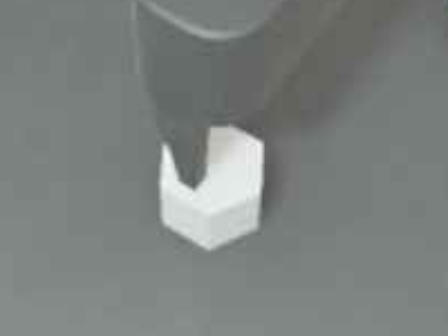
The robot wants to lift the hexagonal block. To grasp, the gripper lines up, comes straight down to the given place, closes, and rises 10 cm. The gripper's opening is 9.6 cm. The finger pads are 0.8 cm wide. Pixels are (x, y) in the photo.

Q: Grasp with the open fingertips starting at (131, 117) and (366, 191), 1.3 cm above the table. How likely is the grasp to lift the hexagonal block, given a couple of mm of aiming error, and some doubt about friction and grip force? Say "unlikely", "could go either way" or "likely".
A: unlikely
